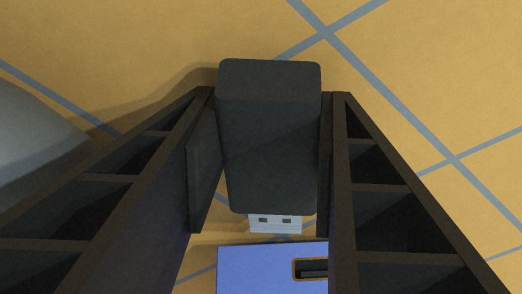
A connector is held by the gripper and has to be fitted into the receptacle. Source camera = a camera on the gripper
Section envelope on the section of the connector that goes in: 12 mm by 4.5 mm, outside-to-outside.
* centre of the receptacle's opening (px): (320, 268)
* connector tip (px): (276, 225)
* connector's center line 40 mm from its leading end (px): (270, 111)
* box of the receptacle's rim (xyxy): [294, 258, 346, 279]
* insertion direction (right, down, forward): [-0.03, 0.61, 0.79]
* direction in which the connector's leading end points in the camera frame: [-0.03, 0.61, 0.79]
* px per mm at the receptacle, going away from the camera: 3.6
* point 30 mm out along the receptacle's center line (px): (323, 201)
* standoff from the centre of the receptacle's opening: 15.7 mm
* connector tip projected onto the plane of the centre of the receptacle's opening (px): (277, 258)
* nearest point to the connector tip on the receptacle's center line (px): (321, 235)
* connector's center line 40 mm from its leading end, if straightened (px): (270, 111)
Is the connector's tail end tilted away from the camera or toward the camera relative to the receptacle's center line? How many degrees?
0°
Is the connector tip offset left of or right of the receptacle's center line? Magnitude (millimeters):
left, 10.5 mm
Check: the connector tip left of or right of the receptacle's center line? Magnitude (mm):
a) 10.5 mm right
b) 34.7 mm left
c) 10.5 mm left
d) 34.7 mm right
c
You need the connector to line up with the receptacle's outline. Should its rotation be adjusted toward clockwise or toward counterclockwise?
It should be adjusted toward counterclockwise.
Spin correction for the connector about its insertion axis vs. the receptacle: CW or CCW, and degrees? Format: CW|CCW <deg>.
CCW 5
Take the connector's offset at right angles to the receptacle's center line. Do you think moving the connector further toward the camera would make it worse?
No
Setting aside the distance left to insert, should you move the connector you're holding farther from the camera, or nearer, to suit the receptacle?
Nearer
